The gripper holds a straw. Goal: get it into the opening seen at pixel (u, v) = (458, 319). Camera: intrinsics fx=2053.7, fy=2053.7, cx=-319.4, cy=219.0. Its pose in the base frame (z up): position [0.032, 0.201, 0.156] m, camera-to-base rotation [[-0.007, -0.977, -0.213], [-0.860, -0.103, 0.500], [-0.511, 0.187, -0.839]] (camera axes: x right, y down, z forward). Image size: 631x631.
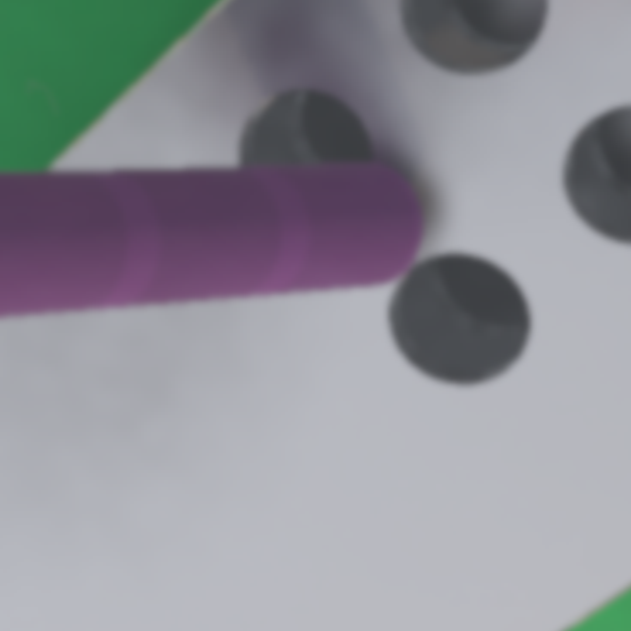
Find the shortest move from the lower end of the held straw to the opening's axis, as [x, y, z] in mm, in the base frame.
[-7.5, -7.1, 0.0]
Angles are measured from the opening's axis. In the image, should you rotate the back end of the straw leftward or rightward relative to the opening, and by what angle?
Rightward, 23°
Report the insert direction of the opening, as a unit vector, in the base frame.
[0.00, 0.00, -1.00]
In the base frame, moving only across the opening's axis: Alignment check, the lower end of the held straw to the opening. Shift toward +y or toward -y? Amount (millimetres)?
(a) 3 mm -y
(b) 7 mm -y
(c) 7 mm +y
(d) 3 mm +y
b
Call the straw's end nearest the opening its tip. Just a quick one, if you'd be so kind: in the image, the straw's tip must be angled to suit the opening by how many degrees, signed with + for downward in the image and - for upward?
-6°
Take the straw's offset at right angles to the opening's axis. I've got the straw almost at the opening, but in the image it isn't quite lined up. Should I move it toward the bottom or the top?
bottom
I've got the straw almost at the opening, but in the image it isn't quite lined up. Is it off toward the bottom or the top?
top
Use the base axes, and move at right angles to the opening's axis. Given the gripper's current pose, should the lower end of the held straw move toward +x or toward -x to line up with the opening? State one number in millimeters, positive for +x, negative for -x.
-7
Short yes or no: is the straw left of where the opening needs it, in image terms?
Yes
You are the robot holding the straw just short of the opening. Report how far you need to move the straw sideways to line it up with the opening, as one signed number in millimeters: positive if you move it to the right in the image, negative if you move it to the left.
+7 mm
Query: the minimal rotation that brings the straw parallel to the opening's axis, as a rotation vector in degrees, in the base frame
[23, -6, 0]
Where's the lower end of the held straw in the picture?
[368, 224]
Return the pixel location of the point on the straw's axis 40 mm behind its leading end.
[20, 243]
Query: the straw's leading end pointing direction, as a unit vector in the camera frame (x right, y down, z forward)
[0.81, -0.03, 0.59]
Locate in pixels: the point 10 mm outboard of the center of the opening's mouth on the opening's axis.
[433, 348]
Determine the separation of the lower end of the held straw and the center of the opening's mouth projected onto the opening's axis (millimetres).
2 mm
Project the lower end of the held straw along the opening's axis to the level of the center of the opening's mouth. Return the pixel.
[374, 220]
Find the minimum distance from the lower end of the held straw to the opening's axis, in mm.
10 mm
